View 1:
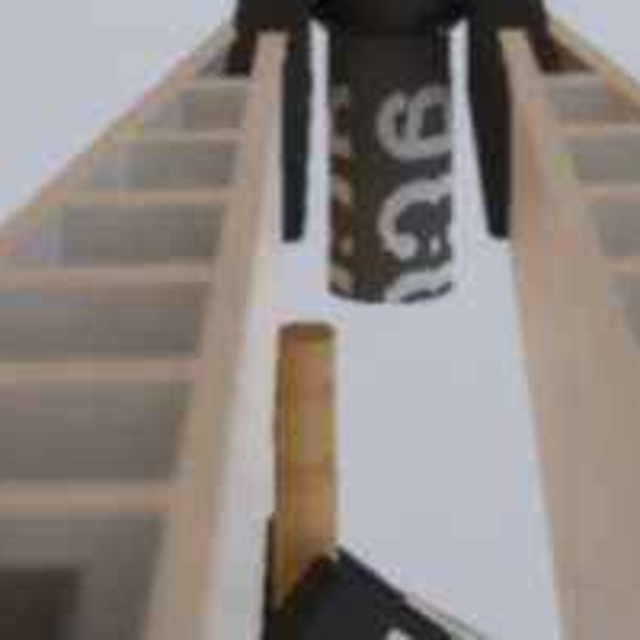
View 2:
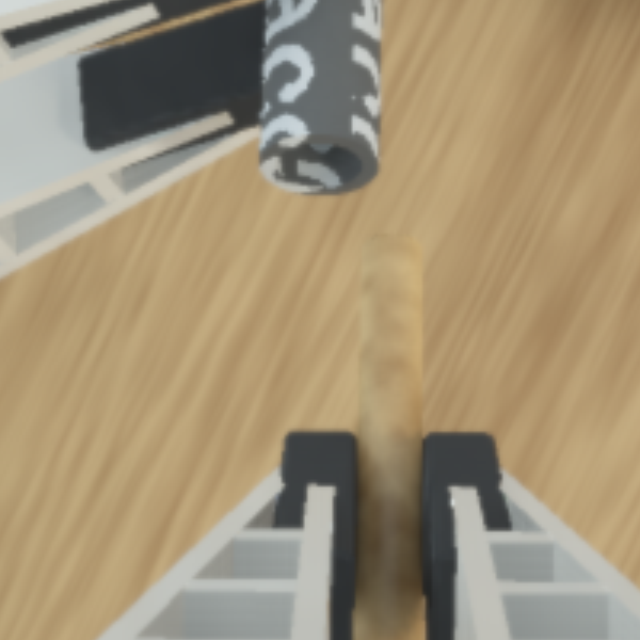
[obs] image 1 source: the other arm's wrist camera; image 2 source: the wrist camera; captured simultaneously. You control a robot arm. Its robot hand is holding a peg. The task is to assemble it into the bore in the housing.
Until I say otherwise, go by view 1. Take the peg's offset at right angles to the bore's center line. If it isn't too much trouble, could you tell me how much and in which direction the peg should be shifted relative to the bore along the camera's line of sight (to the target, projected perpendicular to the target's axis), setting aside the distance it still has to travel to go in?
4.5 mm toward the camera
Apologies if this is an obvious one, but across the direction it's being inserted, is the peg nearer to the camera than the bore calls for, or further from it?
further
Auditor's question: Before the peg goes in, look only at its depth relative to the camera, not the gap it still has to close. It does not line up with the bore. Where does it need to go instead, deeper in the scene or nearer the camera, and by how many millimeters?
Nearer the camera, 4.5 mm
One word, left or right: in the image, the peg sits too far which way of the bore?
left
